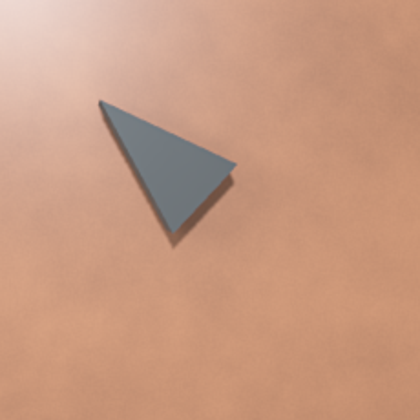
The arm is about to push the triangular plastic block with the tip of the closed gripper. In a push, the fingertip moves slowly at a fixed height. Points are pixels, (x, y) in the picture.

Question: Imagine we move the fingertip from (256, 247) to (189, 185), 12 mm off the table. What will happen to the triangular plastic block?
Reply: It slides along with almost no turn.
